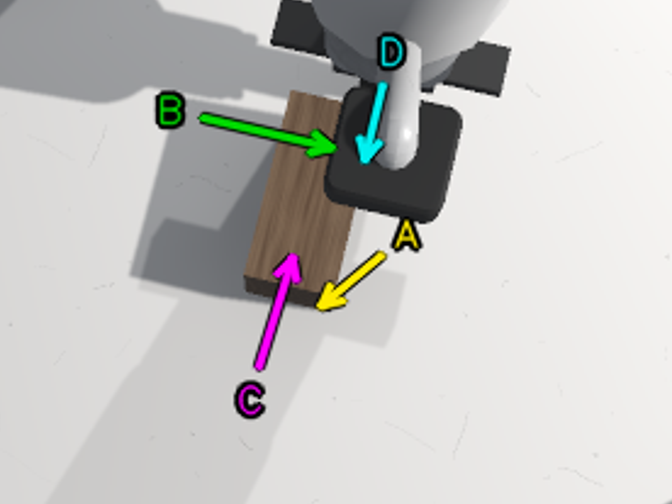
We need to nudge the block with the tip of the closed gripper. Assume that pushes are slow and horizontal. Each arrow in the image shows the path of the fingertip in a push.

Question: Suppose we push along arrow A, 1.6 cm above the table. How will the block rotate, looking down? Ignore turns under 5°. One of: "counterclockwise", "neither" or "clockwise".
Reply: clockwise
